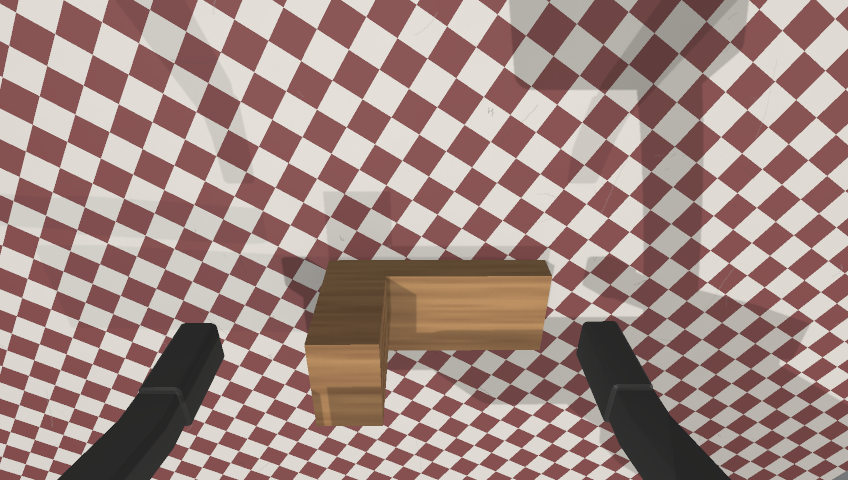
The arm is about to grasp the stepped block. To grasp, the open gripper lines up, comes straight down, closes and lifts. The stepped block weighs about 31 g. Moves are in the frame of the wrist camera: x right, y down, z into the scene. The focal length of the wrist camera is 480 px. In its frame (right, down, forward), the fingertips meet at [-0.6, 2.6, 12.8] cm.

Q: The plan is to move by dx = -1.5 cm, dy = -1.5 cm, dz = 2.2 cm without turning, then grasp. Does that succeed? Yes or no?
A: No

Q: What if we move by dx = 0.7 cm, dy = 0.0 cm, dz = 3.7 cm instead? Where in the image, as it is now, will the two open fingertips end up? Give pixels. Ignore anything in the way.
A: [286, 316] and [563, 315]
